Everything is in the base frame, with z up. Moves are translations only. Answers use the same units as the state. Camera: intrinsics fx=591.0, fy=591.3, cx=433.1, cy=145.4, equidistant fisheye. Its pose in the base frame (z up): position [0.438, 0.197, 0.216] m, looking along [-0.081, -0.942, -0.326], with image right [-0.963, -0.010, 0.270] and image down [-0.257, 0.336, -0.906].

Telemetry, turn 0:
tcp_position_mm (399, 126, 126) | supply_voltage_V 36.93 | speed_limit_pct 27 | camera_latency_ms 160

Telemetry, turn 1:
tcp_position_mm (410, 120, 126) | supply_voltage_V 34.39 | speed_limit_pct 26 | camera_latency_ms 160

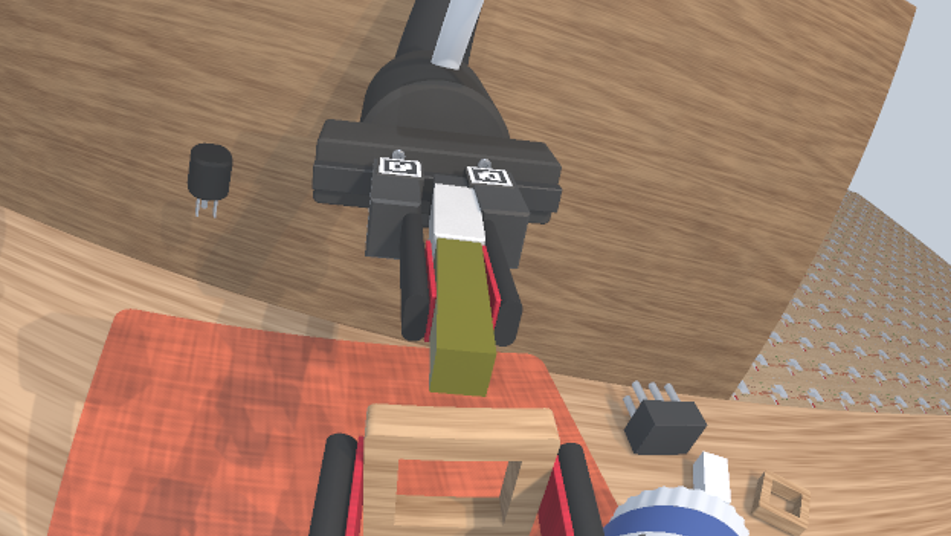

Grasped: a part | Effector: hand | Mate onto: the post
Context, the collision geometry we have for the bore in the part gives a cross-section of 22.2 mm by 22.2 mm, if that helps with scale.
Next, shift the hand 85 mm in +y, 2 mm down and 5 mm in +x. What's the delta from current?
(5, 85, -2)
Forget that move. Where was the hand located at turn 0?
(399, 126, 126)
